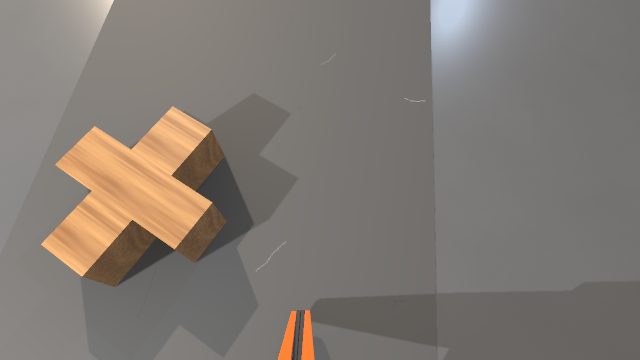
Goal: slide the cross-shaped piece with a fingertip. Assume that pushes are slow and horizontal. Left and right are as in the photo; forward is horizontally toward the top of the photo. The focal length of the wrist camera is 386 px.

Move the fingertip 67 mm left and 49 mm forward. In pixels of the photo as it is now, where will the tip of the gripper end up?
[172, 216]

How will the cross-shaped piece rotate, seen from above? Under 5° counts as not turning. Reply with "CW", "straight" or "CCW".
straight

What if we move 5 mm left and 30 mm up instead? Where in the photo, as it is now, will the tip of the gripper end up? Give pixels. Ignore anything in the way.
[284, 310]

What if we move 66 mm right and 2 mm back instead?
[445, 320]

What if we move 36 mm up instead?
[296, 308]

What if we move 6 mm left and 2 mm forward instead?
[288, 312]
